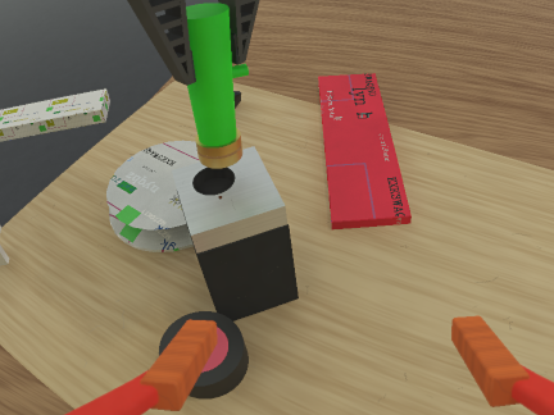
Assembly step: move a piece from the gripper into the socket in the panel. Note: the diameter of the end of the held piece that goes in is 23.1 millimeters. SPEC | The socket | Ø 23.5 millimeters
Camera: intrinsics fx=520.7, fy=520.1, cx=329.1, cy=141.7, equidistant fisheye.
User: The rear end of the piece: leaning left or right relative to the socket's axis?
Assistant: Right

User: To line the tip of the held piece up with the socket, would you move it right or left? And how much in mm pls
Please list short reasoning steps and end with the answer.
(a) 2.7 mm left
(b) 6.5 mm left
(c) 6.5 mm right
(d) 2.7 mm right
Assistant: Tip at (221, 156), socket at (213, 180)
Gap along the axis ≈ 16.2 mm
Pushed straight in, it lands at (225, 179)
Its miss has a component of 12.0 px right
Scale that way ≈ 1.86 px/mm
Offset = 12.0 / 1.86 = 6.5 mm
So: b

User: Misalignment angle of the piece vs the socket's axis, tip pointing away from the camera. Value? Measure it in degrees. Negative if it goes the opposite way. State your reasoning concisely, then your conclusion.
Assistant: If it were straight, the piece would be seen about 51° from end-on
It's seen about 59° from end-on
Its rear end leans 59 - 51 = 8° away from the camera, so its tip points towards the camera
So: -8
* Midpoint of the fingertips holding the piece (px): (211, 70)
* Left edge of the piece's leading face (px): (200, 160)
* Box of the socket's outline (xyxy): [192, 165, 235, 195]
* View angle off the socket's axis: 49°
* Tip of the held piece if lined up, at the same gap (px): (208, 157)
